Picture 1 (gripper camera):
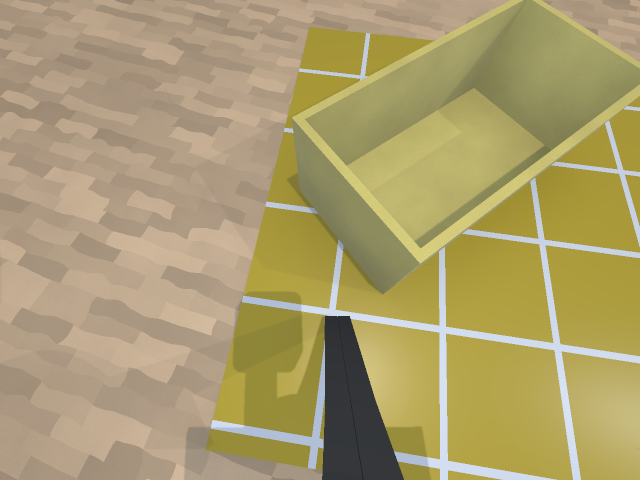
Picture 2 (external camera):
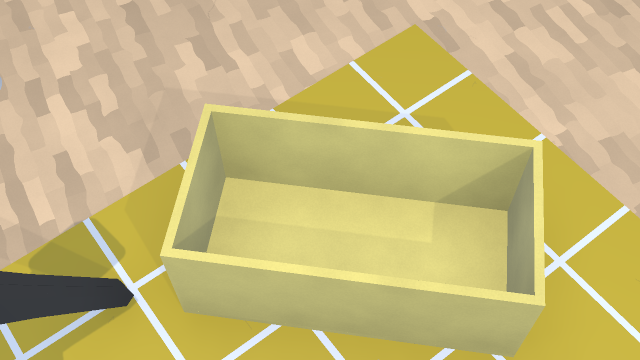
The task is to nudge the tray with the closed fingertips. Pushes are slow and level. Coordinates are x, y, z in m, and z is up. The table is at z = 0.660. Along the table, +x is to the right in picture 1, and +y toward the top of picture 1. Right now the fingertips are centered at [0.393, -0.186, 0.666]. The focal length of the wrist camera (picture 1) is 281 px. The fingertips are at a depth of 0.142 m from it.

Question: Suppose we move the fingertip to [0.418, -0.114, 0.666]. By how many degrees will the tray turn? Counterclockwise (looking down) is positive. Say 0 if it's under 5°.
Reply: -10
